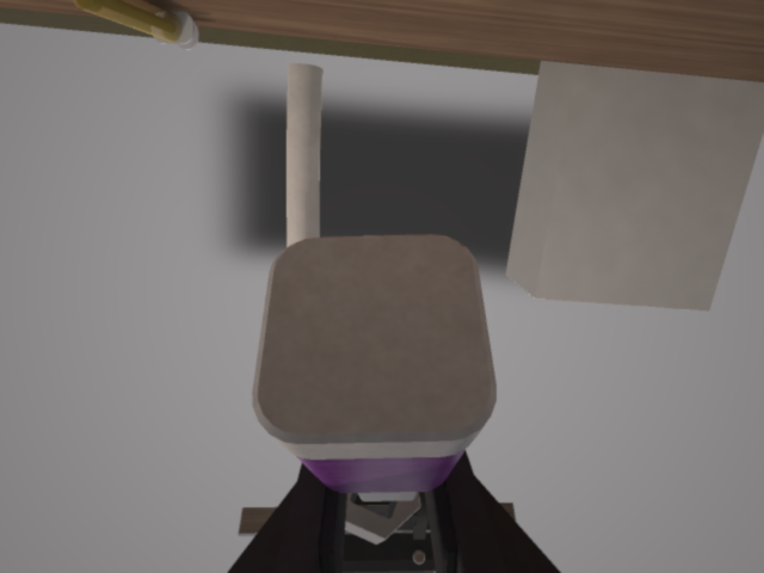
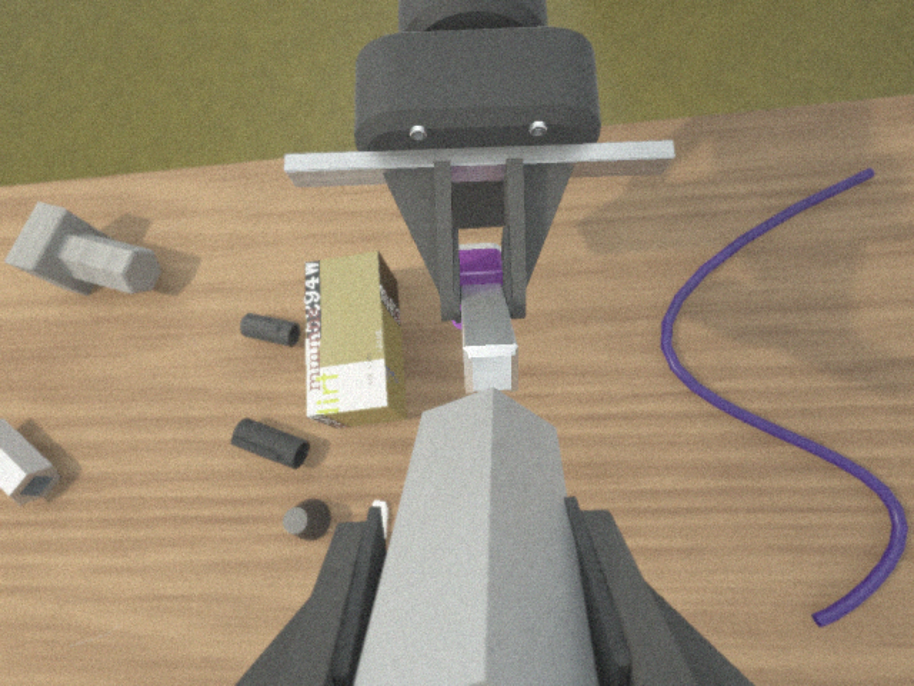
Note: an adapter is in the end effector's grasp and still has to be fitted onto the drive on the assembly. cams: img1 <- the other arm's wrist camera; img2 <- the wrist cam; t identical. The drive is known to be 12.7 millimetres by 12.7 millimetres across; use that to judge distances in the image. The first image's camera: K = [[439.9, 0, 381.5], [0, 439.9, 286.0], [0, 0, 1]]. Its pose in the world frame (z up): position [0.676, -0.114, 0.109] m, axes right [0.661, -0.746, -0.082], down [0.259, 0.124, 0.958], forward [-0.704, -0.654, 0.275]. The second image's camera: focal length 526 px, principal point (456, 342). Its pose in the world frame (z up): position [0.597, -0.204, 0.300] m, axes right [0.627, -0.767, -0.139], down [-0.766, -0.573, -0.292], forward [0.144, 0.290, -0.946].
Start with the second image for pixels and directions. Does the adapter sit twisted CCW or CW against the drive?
It sits twisted 22° CCW.
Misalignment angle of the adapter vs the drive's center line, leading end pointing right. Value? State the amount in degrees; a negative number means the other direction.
5
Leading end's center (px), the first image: (378, 487)
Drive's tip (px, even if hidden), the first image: (387, 472)
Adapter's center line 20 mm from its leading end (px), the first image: (375, 495)
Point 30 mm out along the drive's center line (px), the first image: (389, 488)
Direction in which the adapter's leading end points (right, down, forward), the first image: [0.06, -0.52, -0.85]
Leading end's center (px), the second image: (485, 450)
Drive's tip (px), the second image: (492, 373)
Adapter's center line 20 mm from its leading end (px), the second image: (481, 533)
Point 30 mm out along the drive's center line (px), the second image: (503, 453)
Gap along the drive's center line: 28.6 mm
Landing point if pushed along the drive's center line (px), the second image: (477, 374)
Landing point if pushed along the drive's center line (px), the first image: (374, 472)
